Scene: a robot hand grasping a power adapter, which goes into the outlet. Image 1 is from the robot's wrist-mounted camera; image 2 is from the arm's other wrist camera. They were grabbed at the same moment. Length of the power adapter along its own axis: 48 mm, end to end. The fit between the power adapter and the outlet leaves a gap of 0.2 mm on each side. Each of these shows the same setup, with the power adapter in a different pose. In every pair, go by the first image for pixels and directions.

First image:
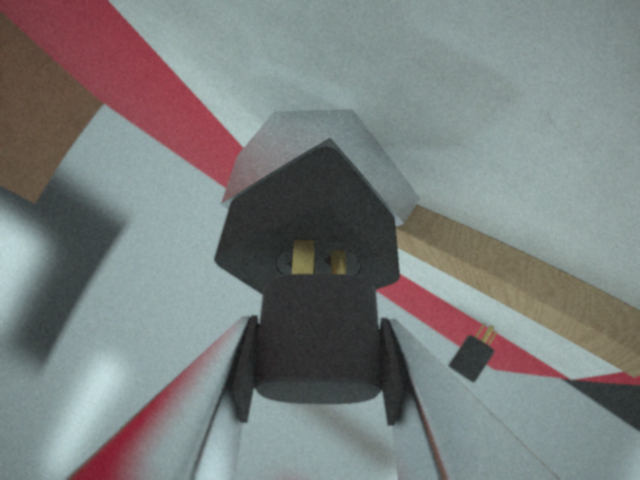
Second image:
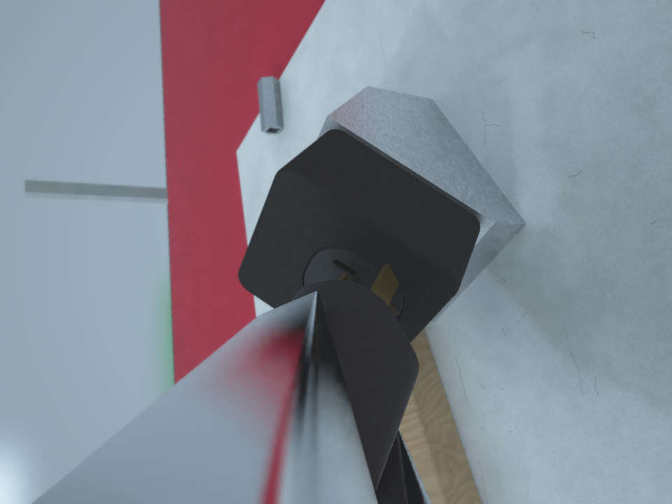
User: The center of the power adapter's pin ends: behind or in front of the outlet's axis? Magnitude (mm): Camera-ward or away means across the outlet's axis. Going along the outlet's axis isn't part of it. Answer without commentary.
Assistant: 9 mm in front

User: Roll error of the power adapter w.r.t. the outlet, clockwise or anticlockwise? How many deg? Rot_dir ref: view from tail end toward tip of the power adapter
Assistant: 37 deg clockwise

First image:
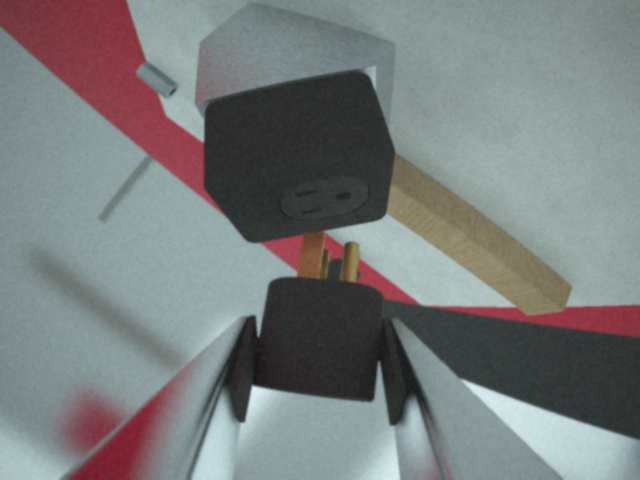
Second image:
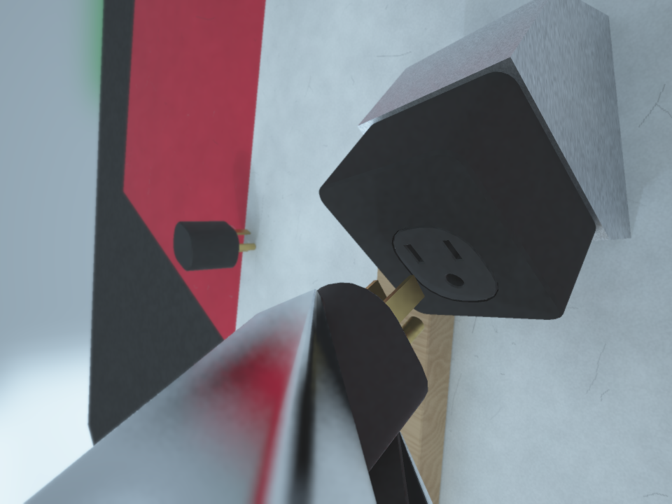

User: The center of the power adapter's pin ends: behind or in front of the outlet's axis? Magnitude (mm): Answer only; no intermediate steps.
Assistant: 5 mm behind

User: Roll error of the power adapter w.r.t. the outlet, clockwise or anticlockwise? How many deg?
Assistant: 2 deg anticlockwise

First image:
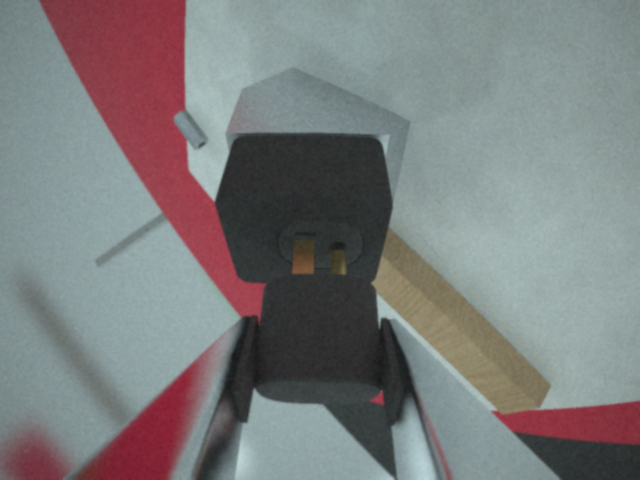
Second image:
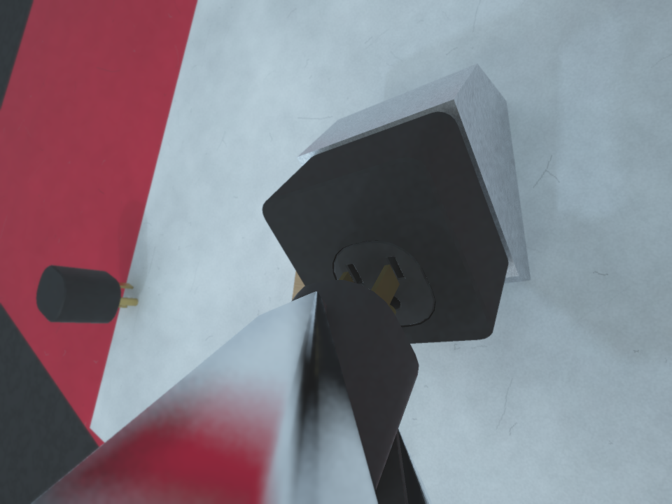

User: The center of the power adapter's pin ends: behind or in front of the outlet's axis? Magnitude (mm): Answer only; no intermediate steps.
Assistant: 0 mm

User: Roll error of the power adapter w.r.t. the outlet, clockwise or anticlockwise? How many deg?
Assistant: 0 deg

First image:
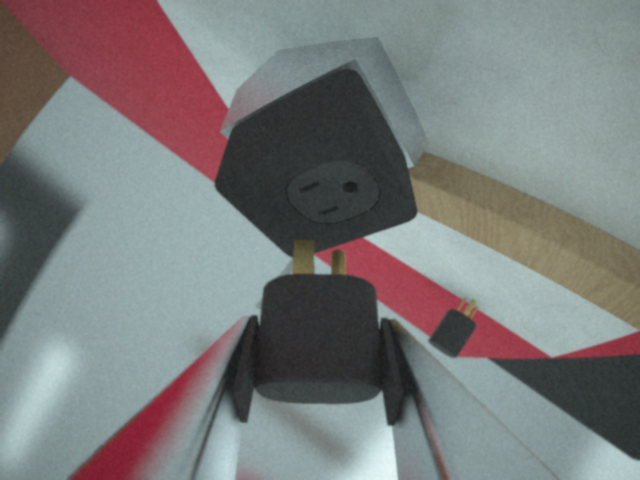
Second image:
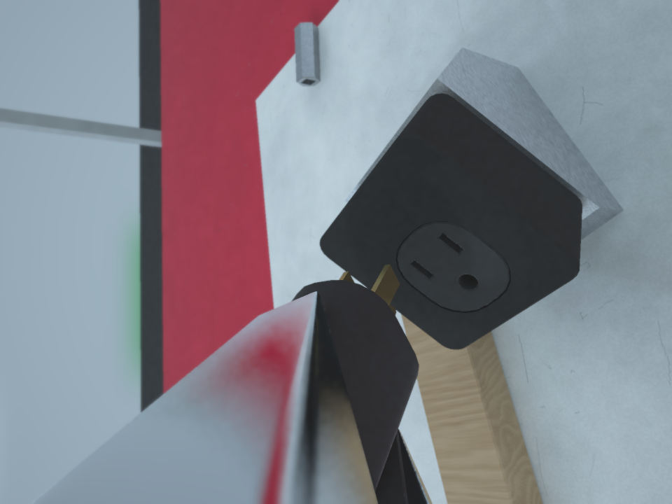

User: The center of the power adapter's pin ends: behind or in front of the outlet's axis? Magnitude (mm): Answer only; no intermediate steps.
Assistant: 16 mm behind

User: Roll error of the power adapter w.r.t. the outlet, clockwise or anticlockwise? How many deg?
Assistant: 31 deg clockwise

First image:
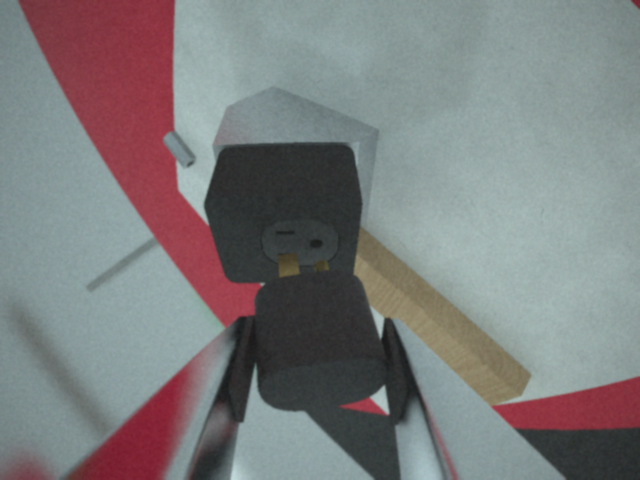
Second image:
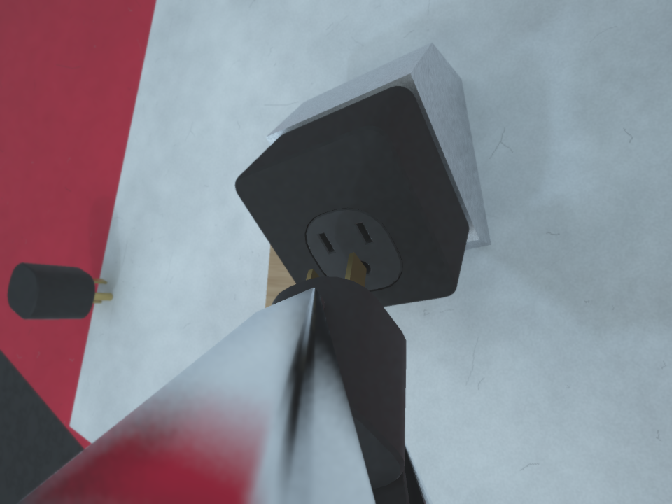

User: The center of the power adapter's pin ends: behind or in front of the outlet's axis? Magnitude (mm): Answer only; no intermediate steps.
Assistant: 2 mm in front

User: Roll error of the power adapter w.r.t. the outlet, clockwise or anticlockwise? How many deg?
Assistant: 3 deg anticlockwise

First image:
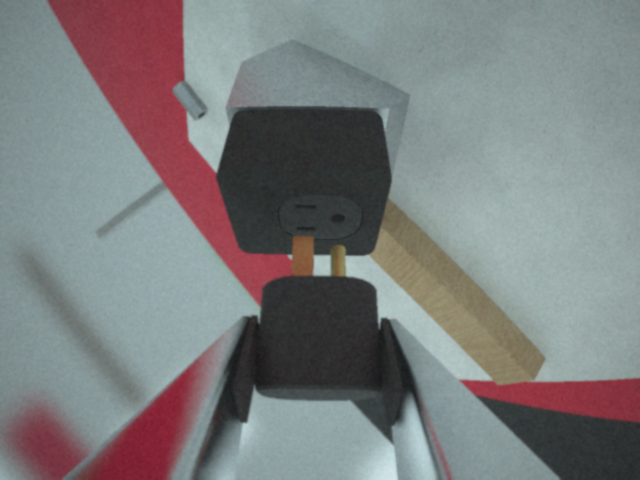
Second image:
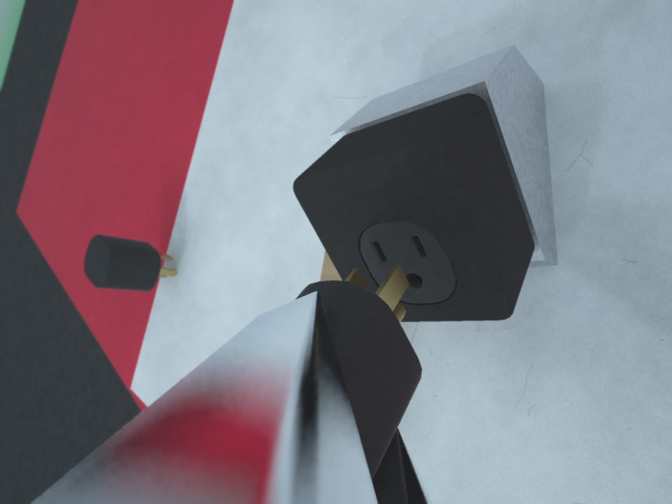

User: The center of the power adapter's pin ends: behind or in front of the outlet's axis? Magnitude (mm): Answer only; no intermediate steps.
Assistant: 0 mm

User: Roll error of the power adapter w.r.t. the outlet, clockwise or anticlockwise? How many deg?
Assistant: 0 deg
